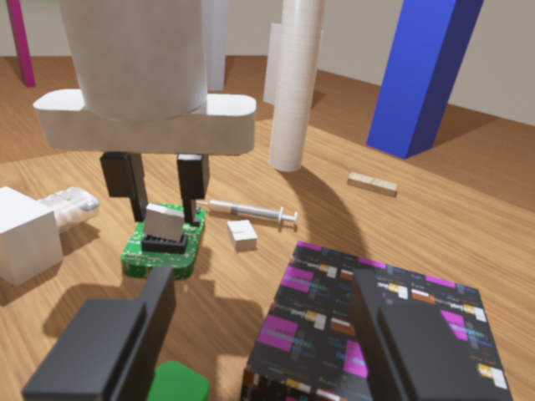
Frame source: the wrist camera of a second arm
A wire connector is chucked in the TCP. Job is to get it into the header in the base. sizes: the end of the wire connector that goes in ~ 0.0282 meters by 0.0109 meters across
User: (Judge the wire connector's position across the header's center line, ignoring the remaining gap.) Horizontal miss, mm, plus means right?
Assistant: -2.2 mm
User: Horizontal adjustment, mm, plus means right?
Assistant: 2.2 mm
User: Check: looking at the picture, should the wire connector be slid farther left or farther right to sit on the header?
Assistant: Farther right
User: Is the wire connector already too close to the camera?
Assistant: Yes
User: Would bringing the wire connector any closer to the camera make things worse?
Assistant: Yes
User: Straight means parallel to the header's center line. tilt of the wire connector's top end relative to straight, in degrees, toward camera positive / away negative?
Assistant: -11.6°
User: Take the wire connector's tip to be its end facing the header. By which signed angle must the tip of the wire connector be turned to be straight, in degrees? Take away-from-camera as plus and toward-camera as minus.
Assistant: +11.6°
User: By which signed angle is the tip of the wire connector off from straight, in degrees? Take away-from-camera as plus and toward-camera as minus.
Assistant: -11.6°
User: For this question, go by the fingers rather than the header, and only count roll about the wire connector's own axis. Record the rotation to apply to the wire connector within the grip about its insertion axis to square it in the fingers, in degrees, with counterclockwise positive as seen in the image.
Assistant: -6.4°
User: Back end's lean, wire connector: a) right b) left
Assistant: a
